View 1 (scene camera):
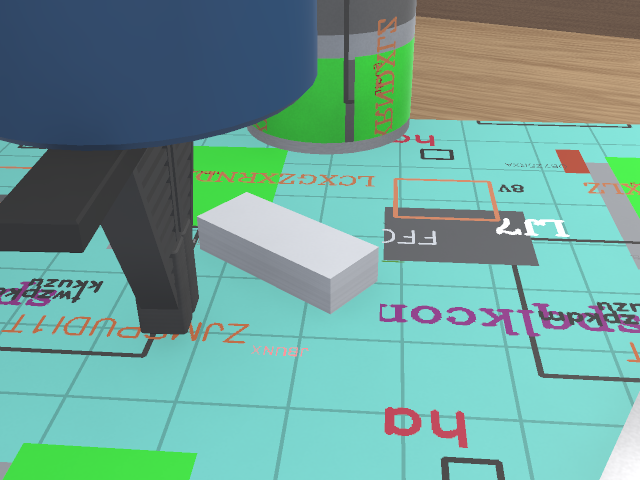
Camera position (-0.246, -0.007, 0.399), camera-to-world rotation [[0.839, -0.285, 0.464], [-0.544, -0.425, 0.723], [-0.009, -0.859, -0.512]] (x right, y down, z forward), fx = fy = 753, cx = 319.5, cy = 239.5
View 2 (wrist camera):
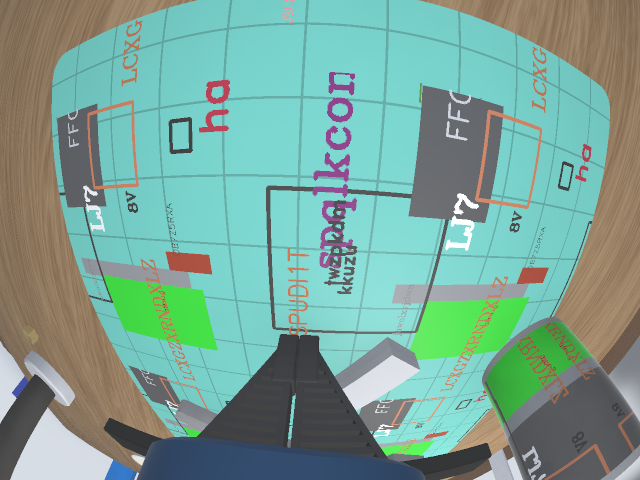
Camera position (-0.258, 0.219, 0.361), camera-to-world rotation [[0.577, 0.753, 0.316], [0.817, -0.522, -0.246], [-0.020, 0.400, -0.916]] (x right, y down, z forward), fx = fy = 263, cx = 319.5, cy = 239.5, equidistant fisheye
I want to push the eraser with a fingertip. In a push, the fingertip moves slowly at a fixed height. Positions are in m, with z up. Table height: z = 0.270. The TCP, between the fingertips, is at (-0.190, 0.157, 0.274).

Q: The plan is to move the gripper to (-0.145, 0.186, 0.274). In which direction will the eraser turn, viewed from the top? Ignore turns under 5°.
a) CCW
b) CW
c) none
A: b

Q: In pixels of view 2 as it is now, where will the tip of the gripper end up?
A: (394, 367)

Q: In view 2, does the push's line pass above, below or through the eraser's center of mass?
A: Above it
